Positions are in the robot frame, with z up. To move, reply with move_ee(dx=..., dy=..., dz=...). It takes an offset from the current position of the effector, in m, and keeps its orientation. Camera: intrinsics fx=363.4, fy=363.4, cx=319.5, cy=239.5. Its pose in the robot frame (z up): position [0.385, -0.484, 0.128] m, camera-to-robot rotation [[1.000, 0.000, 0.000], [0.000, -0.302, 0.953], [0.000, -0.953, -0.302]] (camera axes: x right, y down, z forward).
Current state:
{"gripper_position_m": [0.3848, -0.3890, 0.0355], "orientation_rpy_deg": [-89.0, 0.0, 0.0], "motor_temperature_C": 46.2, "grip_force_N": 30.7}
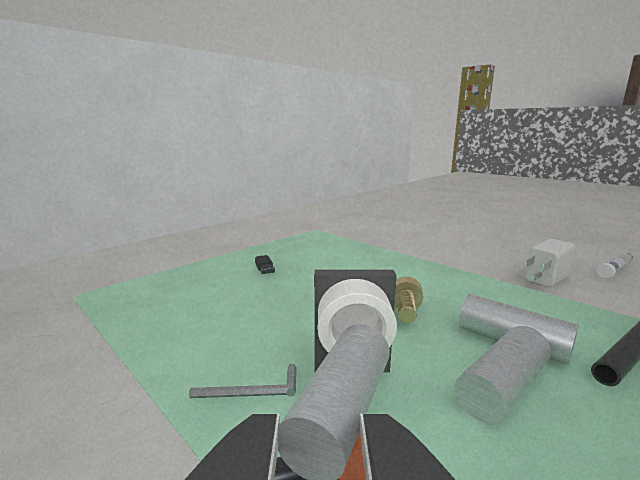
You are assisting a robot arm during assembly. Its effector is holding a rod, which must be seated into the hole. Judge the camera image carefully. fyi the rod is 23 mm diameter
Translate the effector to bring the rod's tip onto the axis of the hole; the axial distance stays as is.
move_ee(dx=-0.0021, dy=0.0000, dz=0.0033)
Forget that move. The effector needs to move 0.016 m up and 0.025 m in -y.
move_ee(dx=0.0000, dy=-0.0250, dz=0.0160)
